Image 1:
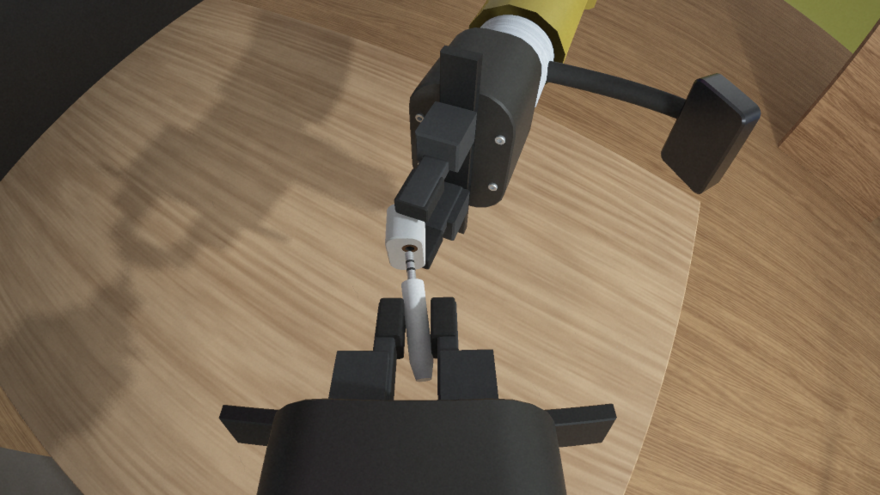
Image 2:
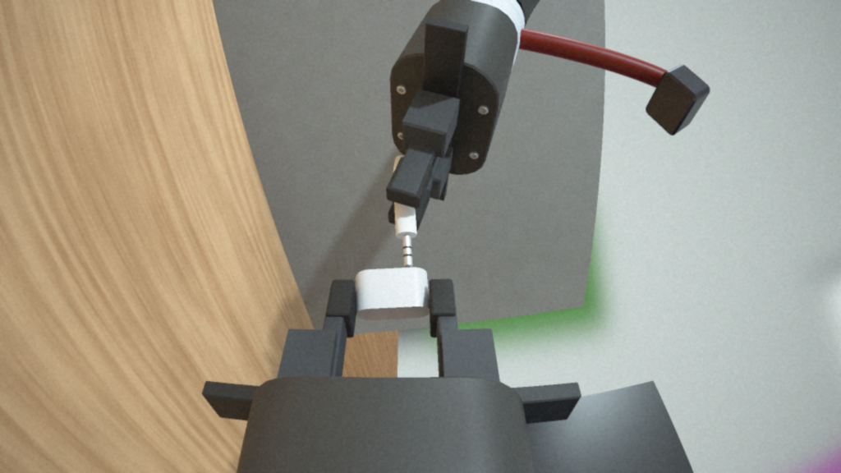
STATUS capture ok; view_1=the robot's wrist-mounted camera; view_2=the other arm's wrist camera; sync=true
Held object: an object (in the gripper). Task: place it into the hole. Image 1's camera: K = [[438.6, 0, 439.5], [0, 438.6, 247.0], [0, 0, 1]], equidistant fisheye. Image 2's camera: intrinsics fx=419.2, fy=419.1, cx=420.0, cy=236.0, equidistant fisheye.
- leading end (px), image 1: (408, 252)
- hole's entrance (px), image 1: (409, 248)
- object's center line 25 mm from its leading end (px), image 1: (415, 309)
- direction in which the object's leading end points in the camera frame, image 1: [-0.13, -0.87, 0.48]
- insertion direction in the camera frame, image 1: [-0.01, -0.87, 0.49]
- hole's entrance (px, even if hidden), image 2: (405, 272)
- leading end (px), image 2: (408, 266)
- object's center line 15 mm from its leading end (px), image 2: (406, 233)
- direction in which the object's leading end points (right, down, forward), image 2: [0.07, 0.93, -0.36]
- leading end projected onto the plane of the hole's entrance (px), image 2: (408, 272)
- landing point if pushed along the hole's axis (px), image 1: (409, 246)
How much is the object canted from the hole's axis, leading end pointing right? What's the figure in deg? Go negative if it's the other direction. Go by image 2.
0
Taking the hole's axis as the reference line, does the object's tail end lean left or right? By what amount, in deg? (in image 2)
0°
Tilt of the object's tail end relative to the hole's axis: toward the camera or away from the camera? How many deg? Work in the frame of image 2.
toward, 7°
